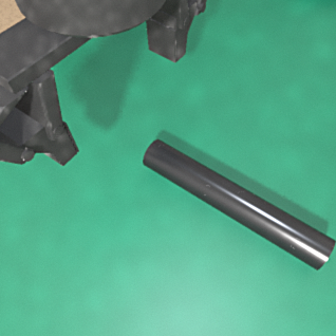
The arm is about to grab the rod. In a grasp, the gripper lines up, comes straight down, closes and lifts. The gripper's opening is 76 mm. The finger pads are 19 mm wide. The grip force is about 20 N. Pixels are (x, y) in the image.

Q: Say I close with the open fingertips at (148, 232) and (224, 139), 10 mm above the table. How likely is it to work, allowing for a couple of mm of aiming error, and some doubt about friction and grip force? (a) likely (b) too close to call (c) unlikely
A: b
